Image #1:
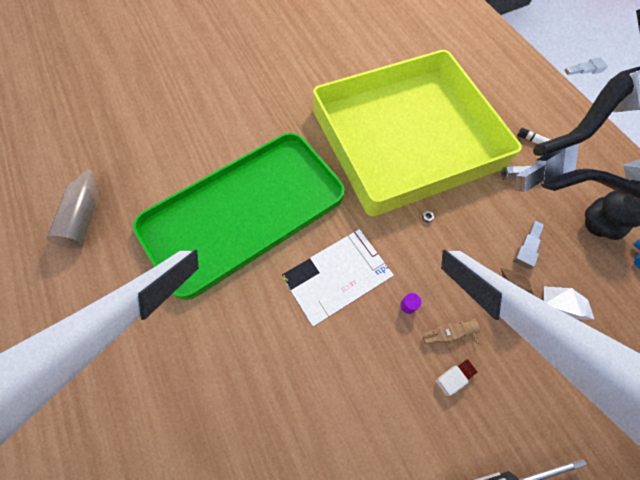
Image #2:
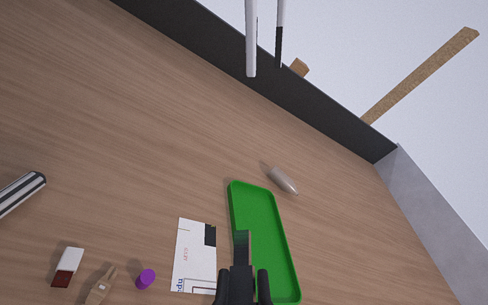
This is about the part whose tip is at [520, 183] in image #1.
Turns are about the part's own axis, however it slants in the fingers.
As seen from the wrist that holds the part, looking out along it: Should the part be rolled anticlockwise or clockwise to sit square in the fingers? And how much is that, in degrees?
17.1° clockwise
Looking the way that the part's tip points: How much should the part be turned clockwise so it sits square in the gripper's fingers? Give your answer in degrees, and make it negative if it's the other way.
17.1
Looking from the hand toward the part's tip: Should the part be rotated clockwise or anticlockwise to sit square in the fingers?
Clockwise
